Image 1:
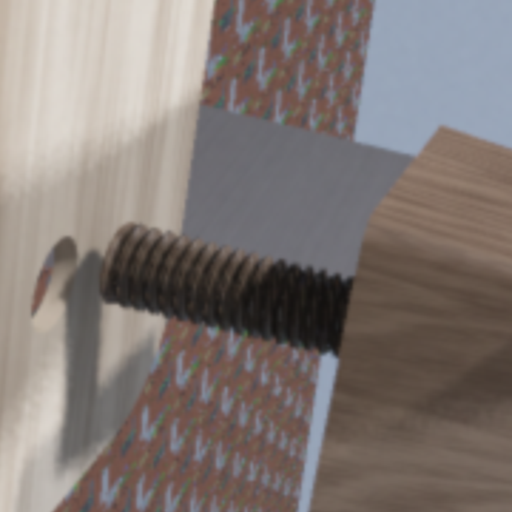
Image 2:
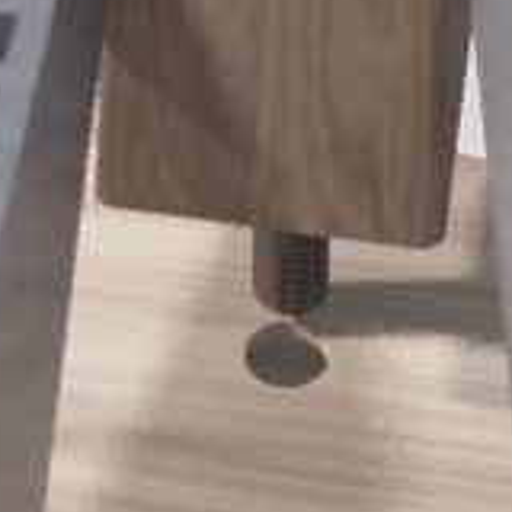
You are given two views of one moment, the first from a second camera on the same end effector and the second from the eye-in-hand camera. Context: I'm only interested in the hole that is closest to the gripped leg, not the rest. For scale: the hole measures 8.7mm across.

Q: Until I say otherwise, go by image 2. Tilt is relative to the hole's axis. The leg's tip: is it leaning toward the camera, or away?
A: away
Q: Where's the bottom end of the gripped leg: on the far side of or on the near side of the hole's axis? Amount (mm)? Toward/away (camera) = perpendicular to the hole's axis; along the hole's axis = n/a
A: Far side, 5.8 mm
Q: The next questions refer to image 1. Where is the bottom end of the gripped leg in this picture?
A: [117, 262]
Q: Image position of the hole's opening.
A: [55, 284]
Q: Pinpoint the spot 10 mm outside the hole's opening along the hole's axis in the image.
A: [173, 310]
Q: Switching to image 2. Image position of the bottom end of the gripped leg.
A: [290, 289]
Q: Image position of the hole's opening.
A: [286, 354]
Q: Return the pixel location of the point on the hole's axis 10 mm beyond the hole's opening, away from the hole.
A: [287, 277]
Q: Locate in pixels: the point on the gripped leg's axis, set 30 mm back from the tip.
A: [293, 57]
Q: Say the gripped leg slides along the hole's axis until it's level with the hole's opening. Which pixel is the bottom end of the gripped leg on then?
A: [290, 310]
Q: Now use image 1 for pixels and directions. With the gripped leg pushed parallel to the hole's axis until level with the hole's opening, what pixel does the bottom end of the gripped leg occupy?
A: [84, 254]
